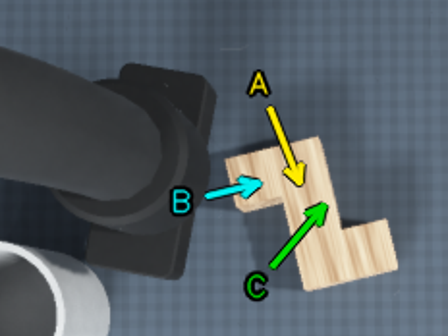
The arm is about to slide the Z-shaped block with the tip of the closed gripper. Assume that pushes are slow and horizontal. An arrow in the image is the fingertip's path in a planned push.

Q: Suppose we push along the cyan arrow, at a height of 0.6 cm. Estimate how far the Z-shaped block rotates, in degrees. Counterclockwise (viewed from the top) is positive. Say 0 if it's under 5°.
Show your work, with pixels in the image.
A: The push goes from [207, 195] to [257, 183].
In the image, it goes mostly right.
The center of mass is at [313, 215].
The push's line passes above the center of mass.
Pushing right, above the center of mass, turns it clockwise.
Answer: -16
